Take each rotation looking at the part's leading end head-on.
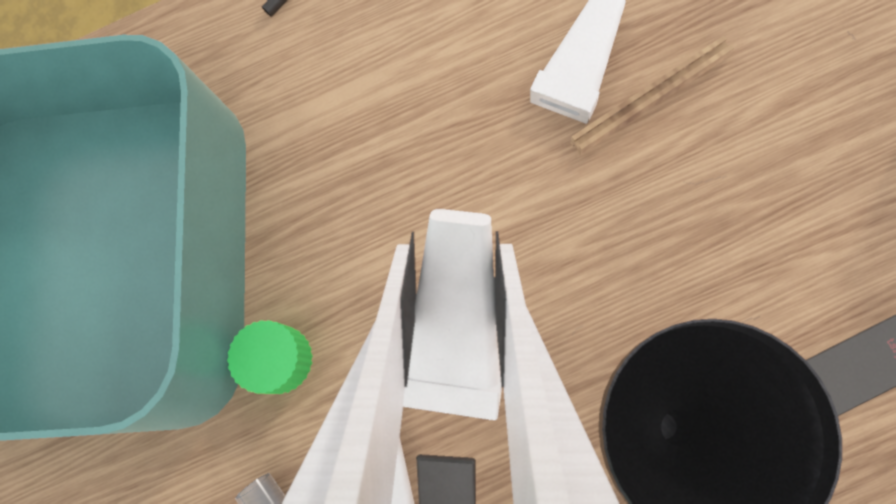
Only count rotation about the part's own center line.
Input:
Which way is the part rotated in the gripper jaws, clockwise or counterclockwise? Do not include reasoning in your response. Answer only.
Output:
counterclockwise
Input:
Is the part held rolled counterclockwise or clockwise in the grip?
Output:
counterclockwise
